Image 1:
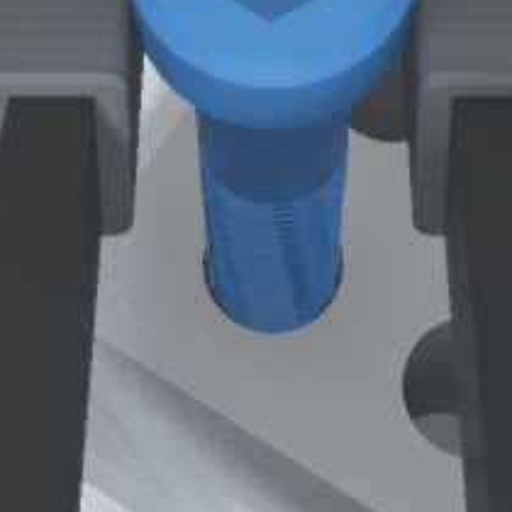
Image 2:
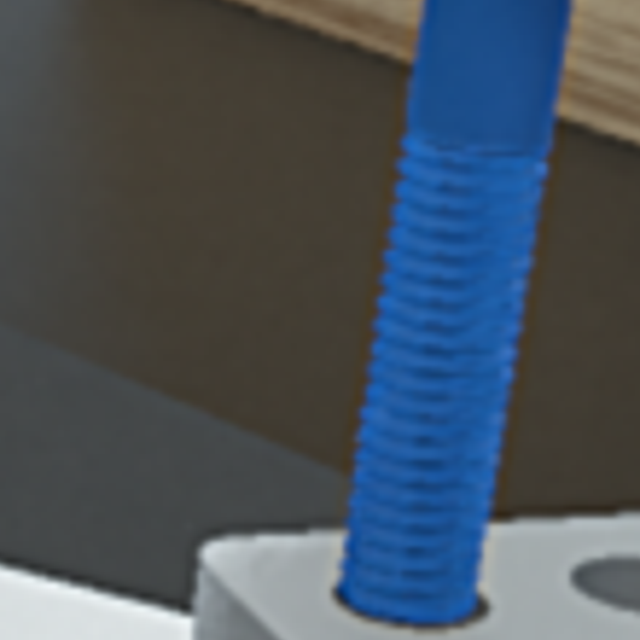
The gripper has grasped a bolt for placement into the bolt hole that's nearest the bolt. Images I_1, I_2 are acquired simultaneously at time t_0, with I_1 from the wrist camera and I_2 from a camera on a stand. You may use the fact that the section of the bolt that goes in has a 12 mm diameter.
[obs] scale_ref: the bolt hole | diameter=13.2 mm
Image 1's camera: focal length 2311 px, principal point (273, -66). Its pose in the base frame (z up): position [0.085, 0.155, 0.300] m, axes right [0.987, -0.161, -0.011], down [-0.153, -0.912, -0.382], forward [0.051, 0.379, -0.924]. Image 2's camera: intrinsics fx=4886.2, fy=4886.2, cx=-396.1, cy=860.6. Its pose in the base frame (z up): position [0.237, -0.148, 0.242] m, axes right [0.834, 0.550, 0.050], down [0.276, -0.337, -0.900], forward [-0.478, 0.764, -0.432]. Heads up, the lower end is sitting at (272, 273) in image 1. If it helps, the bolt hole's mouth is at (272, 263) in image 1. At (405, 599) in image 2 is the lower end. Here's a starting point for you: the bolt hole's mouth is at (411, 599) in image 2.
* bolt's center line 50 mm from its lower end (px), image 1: (272, 90)
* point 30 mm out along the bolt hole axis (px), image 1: (268, 172)
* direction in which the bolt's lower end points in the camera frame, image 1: [0.00, 0.40, 0.91]
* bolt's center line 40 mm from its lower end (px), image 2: (476, 136)
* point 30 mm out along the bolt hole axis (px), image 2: (456, 257)
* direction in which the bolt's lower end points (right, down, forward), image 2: [-0.07, 0.90, 0.42]
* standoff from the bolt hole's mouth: 0.3 mm
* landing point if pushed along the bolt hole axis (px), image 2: (404, 602)
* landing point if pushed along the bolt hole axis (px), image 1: (273, 273)

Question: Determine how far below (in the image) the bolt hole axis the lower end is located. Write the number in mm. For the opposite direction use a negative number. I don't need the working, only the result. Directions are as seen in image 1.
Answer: 1.0

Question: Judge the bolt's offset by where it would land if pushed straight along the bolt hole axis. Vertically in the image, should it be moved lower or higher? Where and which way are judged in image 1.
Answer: Higher

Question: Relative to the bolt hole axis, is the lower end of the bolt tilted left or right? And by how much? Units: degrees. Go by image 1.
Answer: left, 1 degree

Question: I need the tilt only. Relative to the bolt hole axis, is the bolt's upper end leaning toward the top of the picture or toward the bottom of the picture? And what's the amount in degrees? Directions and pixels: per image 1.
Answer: up, 1 degree

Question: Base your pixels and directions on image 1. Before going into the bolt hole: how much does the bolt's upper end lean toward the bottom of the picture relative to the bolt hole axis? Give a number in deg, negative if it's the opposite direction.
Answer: -1

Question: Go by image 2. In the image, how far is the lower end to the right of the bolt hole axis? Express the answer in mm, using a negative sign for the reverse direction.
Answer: -0.5

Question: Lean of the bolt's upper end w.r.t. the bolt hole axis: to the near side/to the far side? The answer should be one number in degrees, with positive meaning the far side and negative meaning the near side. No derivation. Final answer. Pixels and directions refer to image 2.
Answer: 1
